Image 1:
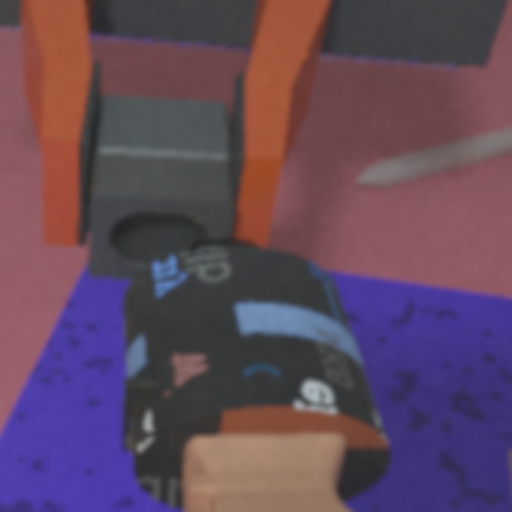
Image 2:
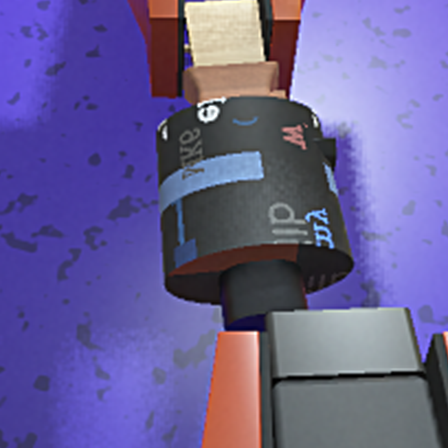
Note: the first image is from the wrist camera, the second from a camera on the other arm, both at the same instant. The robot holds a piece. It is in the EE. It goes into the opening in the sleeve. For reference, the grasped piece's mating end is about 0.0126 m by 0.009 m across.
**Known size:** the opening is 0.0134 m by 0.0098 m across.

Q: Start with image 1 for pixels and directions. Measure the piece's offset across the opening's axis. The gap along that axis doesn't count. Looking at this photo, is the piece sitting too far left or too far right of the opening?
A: It's sitting too far right.

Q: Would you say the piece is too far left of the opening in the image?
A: No

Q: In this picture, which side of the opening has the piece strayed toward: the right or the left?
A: It has strayed toward the right.

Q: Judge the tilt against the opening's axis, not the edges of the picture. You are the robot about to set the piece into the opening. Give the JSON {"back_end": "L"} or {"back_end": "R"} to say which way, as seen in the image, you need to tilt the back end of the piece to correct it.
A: {"back_end": "L"}

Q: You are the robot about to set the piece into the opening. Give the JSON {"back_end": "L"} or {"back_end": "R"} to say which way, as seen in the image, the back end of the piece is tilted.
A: {"back_end": "R"}

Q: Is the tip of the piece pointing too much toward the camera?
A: No

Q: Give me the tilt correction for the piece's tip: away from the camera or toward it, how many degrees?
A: Toward the camera, 7°

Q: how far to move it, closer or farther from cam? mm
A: closer, 1.4 mm
